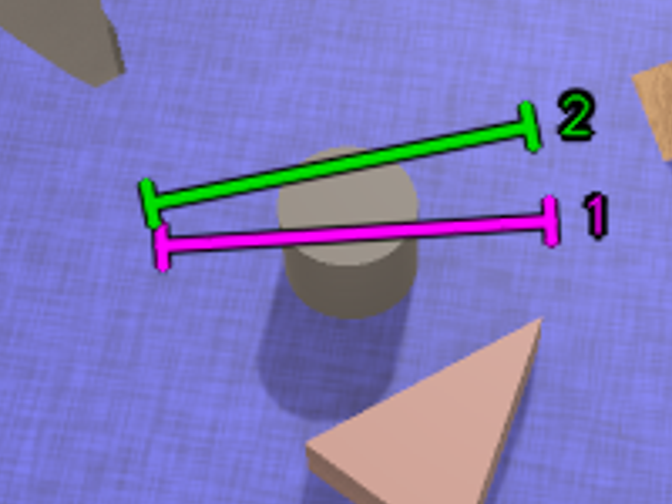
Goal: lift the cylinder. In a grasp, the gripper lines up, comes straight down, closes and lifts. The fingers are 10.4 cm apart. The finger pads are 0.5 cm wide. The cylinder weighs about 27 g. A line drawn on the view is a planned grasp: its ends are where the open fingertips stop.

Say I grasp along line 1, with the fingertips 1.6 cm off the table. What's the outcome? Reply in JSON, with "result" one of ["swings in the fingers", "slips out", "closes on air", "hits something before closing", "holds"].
{"result": "holds"}
